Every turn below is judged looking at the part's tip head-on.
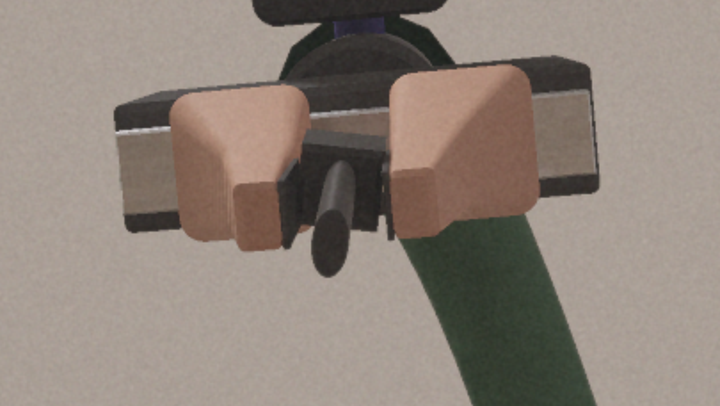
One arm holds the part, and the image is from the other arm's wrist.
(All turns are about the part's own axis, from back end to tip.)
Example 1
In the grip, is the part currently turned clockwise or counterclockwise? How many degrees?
11° clockwise
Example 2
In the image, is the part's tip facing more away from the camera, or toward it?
Toward
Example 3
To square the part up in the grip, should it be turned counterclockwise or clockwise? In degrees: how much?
11° counterclockwise
